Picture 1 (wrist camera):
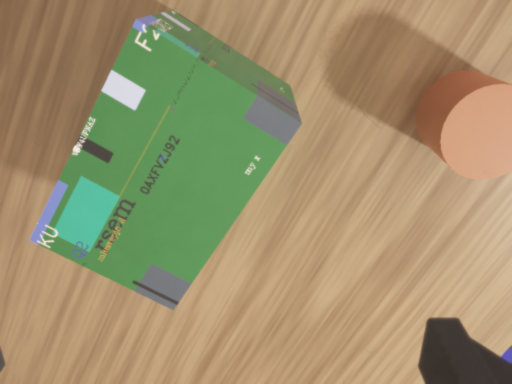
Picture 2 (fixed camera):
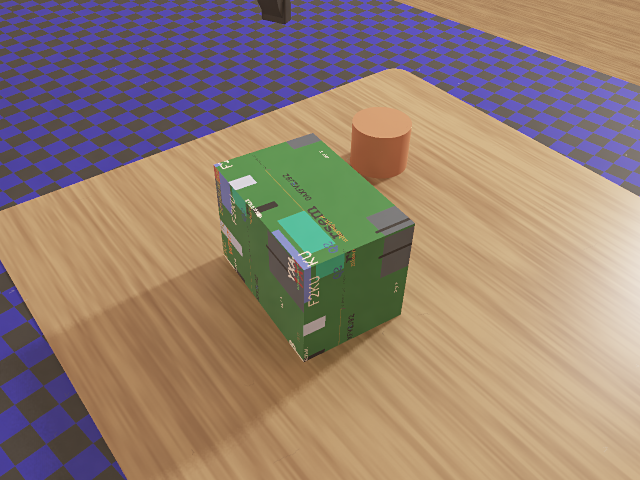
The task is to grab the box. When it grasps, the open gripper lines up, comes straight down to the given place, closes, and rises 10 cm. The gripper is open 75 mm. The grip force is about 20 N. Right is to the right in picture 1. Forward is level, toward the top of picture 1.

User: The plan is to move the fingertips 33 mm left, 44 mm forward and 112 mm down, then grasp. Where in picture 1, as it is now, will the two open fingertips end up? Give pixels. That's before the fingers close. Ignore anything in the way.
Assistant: (42, 27) and (247, 27)

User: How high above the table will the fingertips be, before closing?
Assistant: 53 mm

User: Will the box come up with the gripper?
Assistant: No
